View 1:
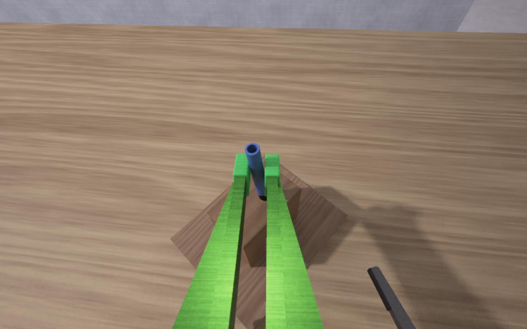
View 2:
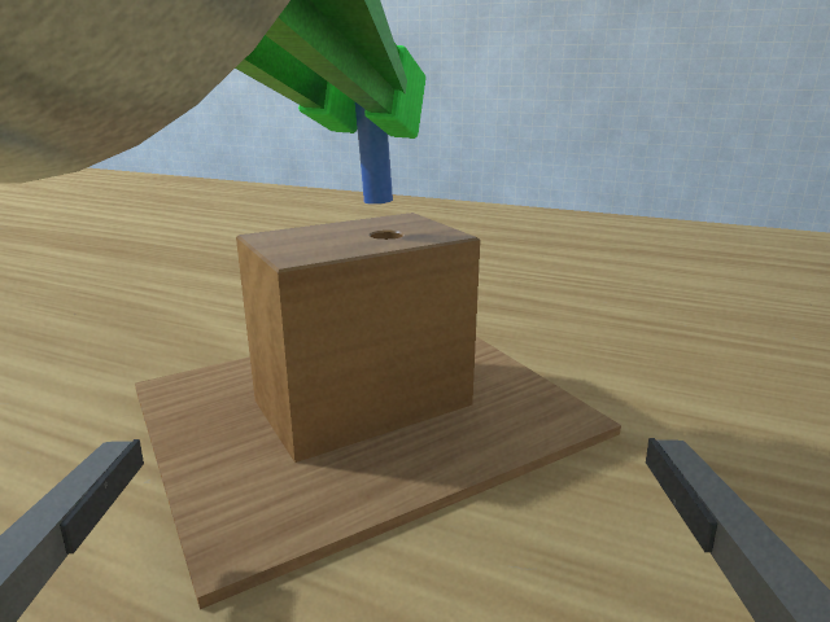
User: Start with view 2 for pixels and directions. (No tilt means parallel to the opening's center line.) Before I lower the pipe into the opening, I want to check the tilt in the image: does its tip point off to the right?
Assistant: Yes
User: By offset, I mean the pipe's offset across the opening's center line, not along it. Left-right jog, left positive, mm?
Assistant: -2.0 mm
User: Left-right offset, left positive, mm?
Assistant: 2.0 mm
